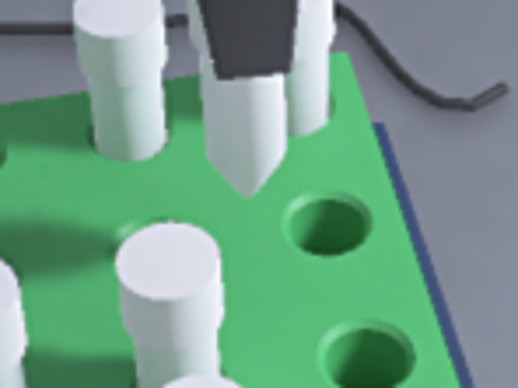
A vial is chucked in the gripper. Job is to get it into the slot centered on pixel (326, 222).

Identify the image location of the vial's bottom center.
[246, 189]

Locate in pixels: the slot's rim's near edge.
[328, 251]

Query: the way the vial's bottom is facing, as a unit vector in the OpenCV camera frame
[0.01, 0.70, 0.71]

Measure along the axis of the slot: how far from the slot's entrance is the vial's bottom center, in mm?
17.5 mm

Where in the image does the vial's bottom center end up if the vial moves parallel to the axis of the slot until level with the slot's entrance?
[250, 251]

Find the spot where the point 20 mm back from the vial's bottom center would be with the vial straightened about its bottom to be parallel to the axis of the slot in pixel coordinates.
[242, 114]

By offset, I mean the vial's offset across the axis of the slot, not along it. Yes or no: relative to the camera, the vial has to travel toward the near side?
No

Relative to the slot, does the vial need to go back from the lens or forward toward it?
Back from the lens, 7.2 mm.

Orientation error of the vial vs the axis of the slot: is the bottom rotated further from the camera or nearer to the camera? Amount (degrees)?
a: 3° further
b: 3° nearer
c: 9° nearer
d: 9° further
d

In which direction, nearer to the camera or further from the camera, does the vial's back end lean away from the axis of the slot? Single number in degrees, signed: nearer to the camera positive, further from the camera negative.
9

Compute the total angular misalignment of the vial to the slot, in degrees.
9
